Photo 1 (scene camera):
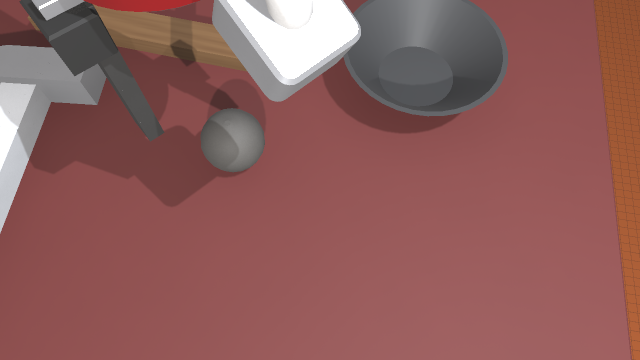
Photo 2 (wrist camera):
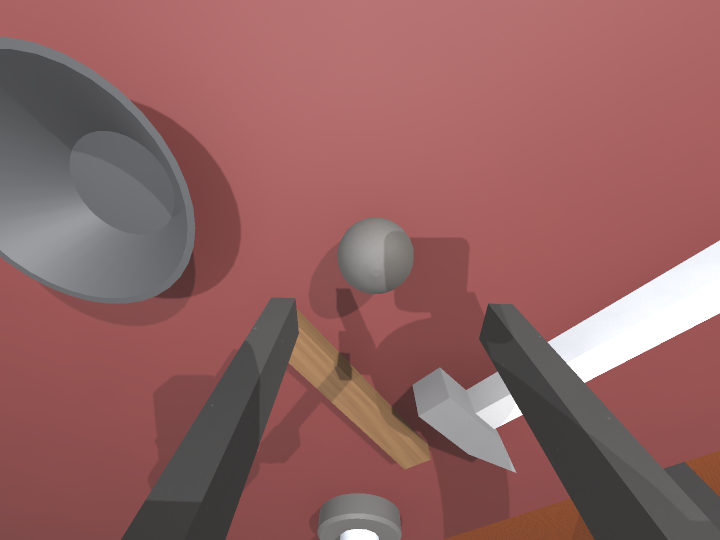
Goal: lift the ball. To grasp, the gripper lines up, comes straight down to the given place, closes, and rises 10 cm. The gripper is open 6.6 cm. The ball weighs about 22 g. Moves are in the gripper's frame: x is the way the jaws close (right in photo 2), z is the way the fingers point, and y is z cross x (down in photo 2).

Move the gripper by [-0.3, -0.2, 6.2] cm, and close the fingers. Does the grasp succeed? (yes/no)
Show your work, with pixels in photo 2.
Open fingertips: [317, 248] and [434, 251]
Their height above the table: 1.4 cm
Way in: clear.
The fingers overlap it by 2.7 cm from their tips.
Width at the pads: 4.0 cm
Once gripped, the pads press on it head-on.
Weight: about 22 g
Center of mass: [375, 256], 0.1 cm horizontally from the middle of where it's gripped
The pads can hold that.
Answer: yes

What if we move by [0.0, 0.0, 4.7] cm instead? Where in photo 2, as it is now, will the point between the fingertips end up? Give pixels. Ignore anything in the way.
[382, 264]

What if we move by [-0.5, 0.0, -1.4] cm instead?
[377, 345]
